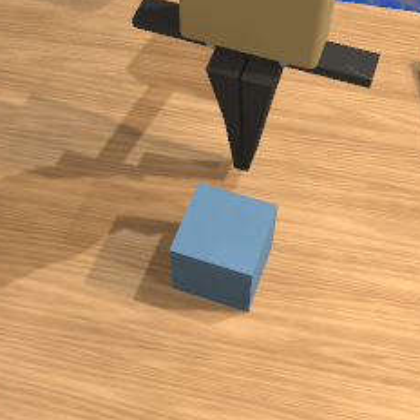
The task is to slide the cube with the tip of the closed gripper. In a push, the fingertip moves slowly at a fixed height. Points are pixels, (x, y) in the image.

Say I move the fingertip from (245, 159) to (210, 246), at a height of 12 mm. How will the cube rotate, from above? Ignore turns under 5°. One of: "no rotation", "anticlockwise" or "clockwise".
anticlockwise
